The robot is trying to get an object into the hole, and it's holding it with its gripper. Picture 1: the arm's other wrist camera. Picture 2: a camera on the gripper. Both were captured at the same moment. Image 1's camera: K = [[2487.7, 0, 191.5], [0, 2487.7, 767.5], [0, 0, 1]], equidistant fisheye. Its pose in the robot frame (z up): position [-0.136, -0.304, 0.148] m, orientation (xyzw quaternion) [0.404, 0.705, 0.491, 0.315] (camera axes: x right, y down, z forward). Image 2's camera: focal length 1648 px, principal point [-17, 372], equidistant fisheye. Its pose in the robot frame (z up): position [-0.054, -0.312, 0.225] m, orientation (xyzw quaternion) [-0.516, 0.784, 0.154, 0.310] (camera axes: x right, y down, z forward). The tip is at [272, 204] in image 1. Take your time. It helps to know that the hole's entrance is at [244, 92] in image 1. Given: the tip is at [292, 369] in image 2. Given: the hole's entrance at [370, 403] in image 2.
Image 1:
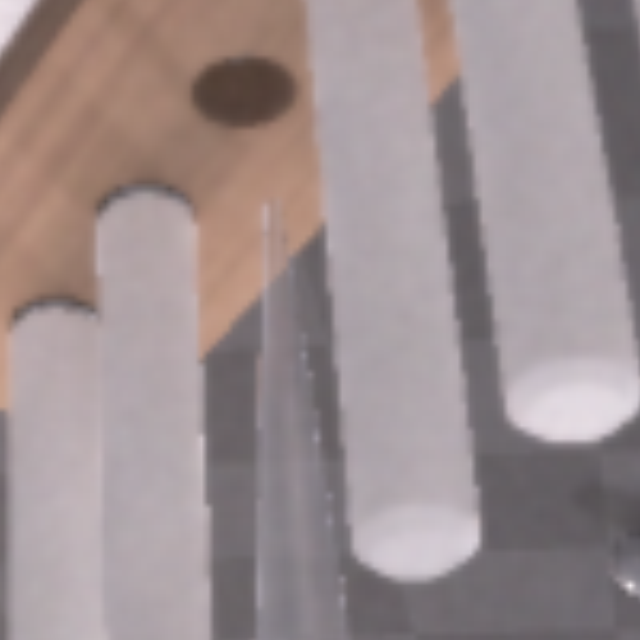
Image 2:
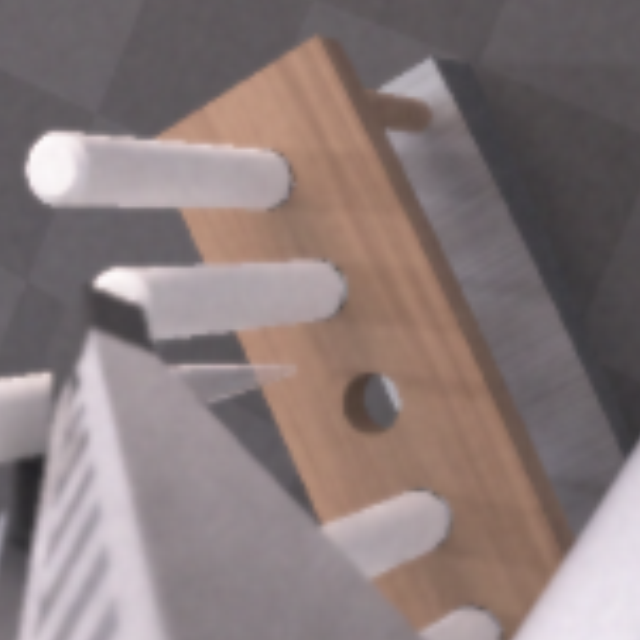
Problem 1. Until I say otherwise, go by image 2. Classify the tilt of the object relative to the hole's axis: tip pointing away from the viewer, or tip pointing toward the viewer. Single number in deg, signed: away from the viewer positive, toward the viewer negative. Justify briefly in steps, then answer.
If it were straight, the object would be seen about 26° from end-on
It's seen about 26° from end-on
Its back end leans 26 - 26 = 0°
So: 0

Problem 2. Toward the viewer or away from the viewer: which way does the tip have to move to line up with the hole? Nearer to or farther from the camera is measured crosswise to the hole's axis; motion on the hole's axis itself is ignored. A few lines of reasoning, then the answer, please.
Image 2: tip at [292, 369], hole at [370, 403]
Image 1: tip at [272, 204], hole at [244, 92]
Let g be the gap along the axis, d the offset away from image 2's camera, and s the offset downward in image 2
s ≈ -6.0 mm
In image 2 it looks 8.3 mm out along the axis: 0.39 g + 0.92 d + 0.04 s = 8.3
In image 1 it looks 8.4 mm out along the axis: 0.73 g + 0.49 d - 0.47 s = 8.4
Solving: g = 2.0 mm, d = 8.4 mm
So: Toward
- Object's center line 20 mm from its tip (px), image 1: [288, 425]
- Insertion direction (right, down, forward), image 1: [-0.03, -0.89, 0.46]
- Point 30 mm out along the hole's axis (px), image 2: [259, 431]
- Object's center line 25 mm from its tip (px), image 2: [192, 386]
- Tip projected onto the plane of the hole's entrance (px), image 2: [298, 368]
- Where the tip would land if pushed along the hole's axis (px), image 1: [271, 184]
